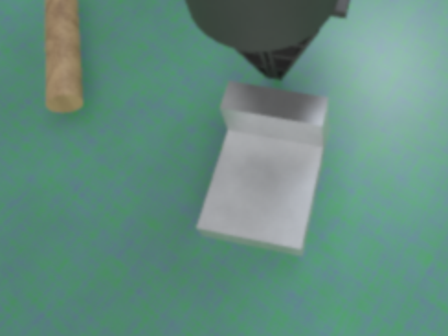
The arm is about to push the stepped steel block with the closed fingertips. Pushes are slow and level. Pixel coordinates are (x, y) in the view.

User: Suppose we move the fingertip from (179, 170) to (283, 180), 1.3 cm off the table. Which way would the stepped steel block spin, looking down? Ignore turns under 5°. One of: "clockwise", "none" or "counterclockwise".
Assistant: counterclockwise
